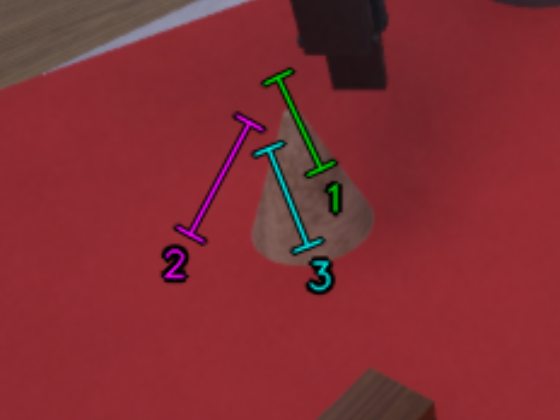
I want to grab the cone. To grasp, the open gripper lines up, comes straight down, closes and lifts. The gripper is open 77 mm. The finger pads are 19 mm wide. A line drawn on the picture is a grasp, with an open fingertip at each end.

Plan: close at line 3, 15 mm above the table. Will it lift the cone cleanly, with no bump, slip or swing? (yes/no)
yes
